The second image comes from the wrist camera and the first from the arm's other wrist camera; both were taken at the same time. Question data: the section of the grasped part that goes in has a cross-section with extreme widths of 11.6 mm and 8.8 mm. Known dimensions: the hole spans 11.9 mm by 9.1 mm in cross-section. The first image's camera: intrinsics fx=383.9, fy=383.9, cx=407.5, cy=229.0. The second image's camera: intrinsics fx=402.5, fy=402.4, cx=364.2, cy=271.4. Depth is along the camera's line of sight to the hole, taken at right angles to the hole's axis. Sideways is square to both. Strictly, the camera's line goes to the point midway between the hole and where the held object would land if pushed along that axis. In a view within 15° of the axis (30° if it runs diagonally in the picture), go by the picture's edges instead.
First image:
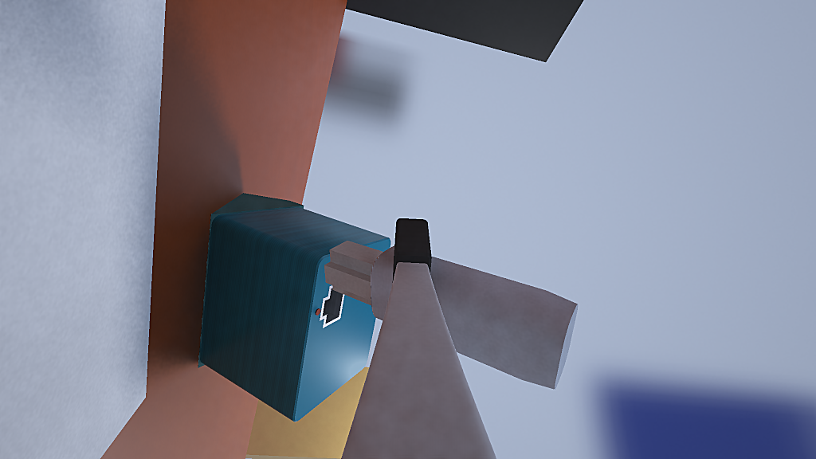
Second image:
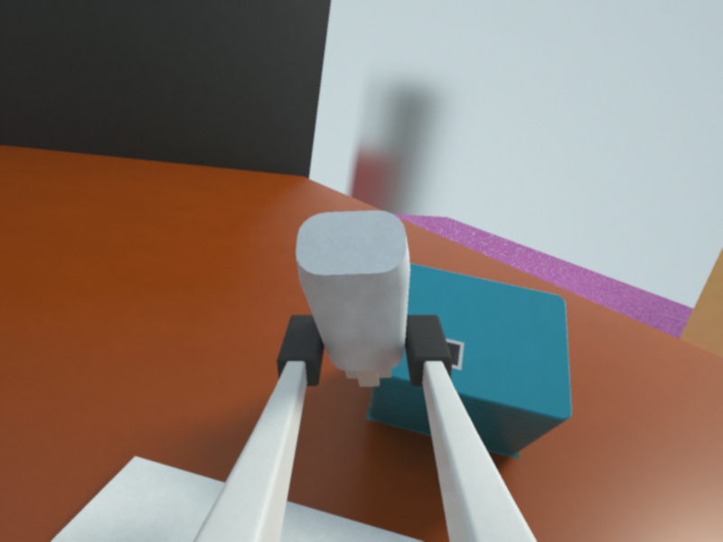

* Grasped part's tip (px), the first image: [339, 264]
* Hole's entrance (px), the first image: [335, 303]
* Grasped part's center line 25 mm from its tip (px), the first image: [421, 294]
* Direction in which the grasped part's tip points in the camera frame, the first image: [-0.84, -0.22, 0.50]
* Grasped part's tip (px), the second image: [369, 366]
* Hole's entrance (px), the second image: [439, 350]
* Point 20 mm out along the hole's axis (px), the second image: [453, 317]
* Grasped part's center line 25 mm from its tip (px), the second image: [363, 328]
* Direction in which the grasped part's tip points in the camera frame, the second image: [0.06, 0.52, 0.85]
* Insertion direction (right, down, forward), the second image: [-0.03, 0.59, 0.81]
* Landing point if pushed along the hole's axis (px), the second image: [368, 377]
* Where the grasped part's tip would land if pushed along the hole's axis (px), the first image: [315, 255]
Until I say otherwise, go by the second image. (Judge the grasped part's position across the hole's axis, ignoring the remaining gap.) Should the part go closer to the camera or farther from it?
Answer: Farther
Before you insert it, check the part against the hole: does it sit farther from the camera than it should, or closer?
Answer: Closer
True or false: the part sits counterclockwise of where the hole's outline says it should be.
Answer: True.
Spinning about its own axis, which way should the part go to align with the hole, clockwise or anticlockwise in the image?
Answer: It should go clockwise.
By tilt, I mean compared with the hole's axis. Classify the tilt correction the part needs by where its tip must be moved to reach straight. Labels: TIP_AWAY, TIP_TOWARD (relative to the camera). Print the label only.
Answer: TIP_TOWARD
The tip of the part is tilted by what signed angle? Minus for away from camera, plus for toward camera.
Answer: -6°
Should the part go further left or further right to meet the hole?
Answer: right
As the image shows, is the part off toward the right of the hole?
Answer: No
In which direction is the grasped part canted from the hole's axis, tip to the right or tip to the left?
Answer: Right
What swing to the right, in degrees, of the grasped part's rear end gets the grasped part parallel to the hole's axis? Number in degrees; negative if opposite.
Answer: 4
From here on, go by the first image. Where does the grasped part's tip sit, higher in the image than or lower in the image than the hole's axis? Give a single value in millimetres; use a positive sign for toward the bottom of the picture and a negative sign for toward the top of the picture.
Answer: -10
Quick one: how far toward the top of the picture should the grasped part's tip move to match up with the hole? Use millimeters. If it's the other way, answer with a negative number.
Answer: -10
